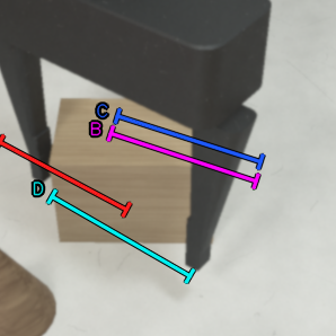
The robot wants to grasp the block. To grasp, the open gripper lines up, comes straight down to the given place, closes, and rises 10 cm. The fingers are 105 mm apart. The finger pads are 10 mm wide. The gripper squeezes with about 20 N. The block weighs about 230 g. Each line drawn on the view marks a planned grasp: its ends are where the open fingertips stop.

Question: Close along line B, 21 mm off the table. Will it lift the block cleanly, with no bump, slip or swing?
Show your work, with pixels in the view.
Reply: Open fingertips: (110, 133) and (256, 181)
Way in: clear.
The fingers overlap it by 43 mm from their tips.
They meet a corner or a slope.
That's too steep for friction to hold.
Answer: No.
